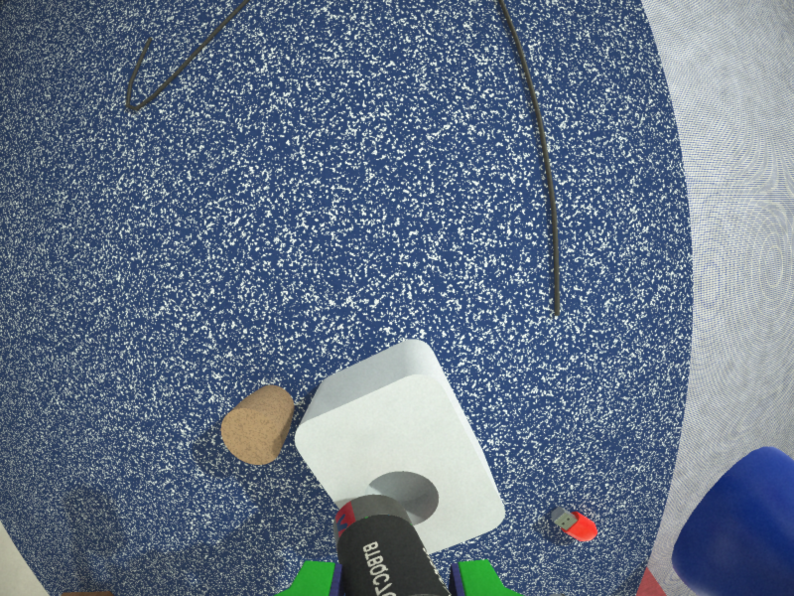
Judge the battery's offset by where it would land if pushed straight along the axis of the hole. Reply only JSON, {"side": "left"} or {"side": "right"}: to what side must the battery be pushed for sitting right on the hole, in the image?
{"side": "right"}
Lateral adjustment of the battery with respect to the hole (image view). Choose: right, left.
Right
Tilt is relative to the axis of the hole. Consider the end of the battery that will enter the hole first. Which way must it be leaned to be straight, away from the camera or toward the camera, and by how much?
Toward the camera, 8°
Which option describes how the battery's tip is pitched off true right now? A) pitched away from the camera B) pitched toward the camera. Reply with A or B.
A
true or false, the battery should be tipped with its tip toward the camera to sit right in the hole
true
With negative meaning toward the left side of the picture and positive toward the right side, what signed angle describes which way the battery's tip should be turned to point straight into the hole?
+13°
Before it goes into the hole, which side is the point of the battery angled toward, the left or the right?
It's angled toward the left.
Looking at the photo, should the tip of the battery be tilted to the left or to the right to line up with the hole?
To the right.
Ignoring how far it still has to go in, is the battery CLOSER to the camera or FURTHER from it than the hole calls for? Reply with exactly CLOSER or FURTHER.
FURTHER
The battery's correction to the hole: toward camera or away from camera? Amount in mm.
Toward camera, 5.9 mm.
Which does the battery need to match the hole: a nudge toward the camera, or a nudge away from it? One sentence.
It needs a nudge toward the camera.
